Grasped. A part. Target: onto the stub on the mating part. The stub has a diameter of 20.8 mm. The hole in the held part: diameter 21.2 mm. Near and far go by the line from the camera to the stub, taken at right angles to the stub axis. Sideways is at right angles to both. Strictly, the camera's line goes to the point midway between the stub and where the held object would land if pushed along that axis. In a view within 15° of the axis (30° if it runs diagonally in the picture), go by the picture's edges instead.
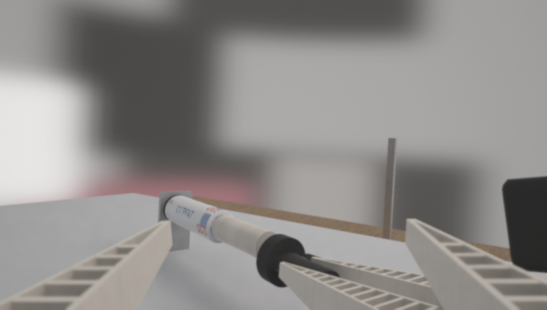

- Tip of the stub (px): x=267, y=246
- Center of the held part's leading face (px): x=275, y=257
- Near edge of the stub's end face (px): x=256, y=241
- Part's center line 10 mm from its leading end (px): x=285, y=261
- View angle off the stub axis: 40 degrees
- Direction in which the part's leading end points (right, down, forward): [-0.59, -0.05, 0.80]
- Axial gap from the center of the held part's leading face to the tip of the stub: 13 mm
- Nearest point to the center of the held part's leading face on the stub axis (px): x=279, y=251
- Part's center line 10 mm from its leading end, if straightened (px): x=285, y=261
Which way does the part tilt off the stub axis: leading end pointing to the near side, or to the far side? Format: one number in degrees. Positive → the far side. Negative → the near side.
2
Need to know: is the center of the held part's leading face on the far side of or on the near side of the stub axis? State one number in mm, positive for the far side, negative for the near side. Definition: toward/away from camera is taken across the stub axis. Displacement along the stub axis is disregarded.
-1
